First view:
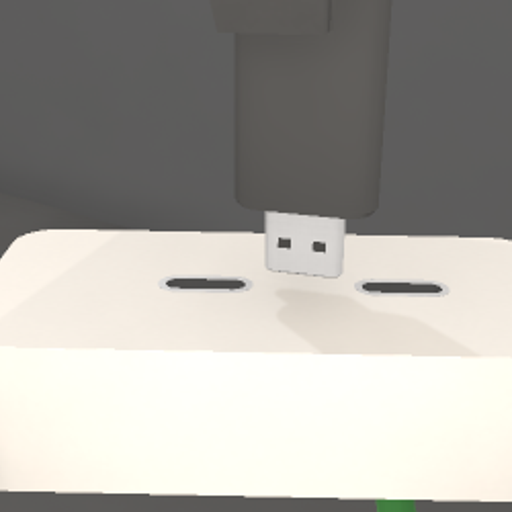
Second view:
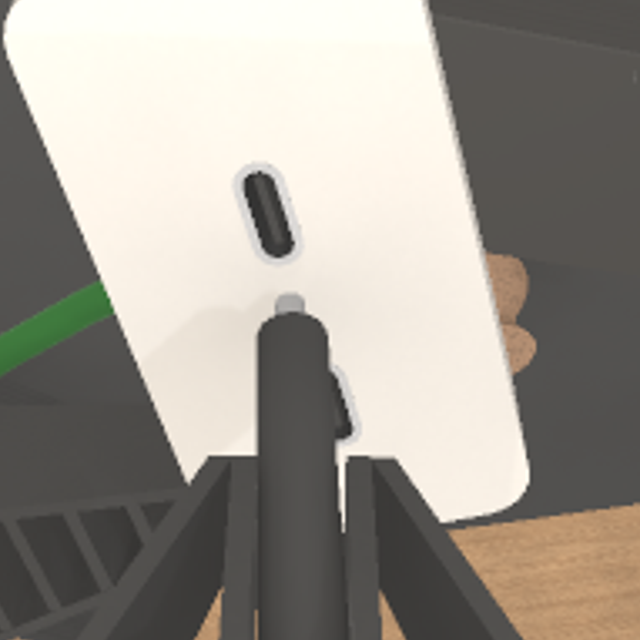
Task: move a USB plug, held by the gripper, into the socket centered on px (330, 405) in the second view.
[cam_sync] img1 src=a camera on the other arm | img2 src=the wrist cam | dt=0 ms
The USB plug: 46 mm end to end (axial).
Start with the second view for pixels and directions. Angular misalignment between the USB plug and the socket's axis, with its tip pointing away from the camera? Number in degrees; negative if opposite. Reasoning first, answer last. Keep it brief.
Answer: Tip at (290, 331)
30 mm back along its center line: (299, 586)
If it were straight, that would be at (289, 588)
The difference has a component of 2.4 px towards the camera
At about 10.03 px/mm, that's 2.4 / 10.03 = 0.2 mm
Its rear end leans asin(0.2 / 30) = 0° that way
=> 0
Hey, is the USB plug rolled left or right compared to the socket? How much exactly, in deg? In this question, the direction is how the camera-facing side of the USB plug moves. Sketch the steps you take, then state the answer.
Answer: Across its tip, its midline runs from (275, 331) to (304, 330)
Matched to the socket, that would run from (275, 334) to (304, 327)
So it's rolled about 15° right
=> 15 degrees right
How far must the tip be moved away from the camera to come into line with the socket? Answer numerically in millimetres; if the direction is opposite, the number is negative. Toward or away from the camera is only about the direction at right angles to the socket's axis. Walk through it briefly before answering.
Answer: The second view: tip at (290, 331), socket at (330, 405)
The first view: tip at (303, 271), socket at (401, 288)
Let g be the gap along the axis, d the offset away from the second view's camera, and s the offset to the right in the second view
s ≈ -3.5 mm
In the second view it looks -6.4 mm out along the axis: 0.64 g + 0.77 d + 0.02 s = -6.4
In the first view it looks 0.9 mm out along the axis: 0.92 g - 0.04 d + 0.4 s = 0.9
Solving: g = 2.1 mm, d = -9.9 mm
=> 9.9
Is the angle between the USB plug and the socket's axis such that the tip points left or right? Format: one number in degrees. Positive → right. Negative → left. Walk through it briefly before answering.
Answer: Tip at (290, 331)
30 mm back along its center line: (299, 586)
If it were straight, that would be at (289, 588)
The difference has a component of 10.1 px right
At about 14.42 px/mm, that's 10.1 / 14.42 = 0.7 mm
Its rear end leans asin(0.7 / 30) = 1° that way, so its tip points left
=> -1
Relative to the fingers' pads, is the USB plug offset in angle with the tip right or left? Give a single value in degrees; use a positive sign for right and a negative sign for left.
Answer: -2
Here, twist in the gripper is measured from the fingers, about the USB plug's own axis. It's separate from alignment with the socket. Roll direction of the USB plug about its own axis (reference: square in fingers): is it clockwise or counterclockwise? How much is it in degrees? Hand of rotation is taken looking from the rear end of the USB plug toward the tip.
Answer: 0 degrees
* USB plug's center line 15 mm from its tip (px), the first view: (308, 128)
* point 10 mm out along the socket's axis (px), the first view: (409, 198)
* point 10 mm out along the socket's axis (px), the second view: (333, 480)
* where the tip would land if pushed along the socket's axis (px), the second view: (290, 316)
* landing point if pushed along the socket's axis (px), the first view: (302, 289)
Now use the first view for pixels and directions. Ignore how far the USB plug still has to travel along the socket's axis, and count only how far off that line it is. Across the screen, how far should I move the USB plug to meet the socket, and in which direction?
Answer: 10.4 mm to the right
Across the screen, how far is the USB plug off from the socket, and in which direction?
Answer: 10.4 mm to the left
